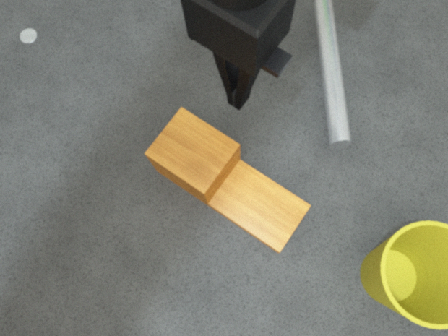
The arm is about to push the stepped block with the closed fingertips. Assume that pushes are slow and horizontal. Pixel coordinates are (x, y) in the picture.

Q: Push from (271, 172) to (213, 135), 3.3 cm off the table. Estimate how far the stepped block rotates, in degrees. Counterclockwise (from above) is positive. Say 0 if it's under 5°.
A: 24
